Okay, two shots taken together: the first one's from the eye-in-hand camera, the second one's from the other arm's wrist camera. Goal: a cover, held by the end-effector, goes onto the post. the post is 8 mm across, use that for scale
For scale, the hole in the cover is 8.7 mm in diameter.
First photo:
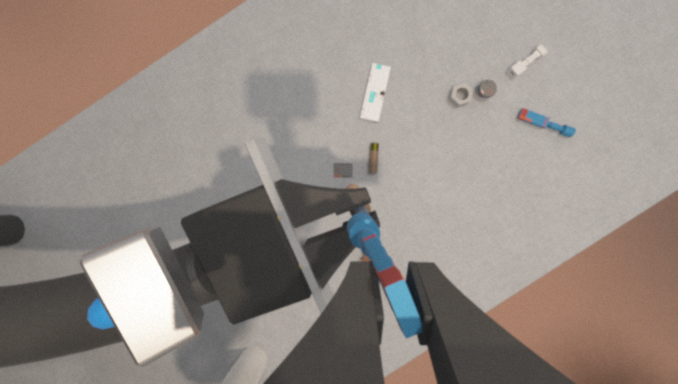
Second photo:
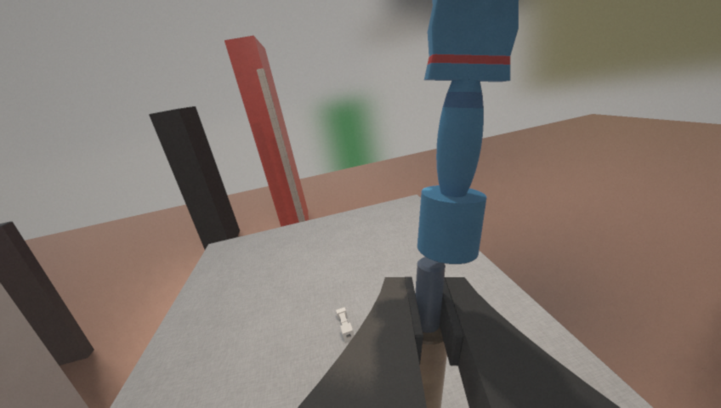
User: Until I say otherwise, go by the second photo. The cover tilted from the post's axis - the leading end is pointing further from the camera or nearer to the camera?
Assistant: Nearer
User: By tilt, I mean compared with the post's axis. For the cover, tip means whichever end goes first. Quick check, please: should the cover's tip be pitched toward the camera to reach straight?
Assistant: No
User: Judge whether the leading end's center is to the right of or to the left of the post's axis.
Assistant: Right
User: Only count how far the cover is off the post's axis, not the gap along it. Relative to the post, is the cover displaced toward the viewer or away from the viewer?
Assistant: Toward the viewer
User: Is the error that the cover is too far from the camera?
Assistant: No
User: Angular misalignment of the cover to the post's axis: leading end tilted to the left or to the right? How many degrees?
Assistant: 1° left
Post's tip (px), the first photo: (363, 217)
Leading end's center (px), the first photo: (360, 226)
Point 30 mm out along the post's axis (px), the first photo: (368, 230)
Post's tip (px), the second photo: (431, 262)
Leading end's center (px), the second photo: (447, 250)
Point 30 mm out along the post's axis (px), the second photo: (439, 159)
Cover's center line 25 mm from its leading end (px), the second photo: (457, 158)
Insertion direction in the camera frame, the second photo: [0.00, 0.94, 0.35]
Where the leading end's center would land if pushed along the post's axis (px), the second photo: (445, 268)
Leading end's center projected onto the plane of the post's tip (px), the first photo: (360, 224)
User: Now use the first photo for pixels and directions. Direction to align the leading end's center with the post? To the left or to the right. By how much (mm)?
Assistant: 2 mm right
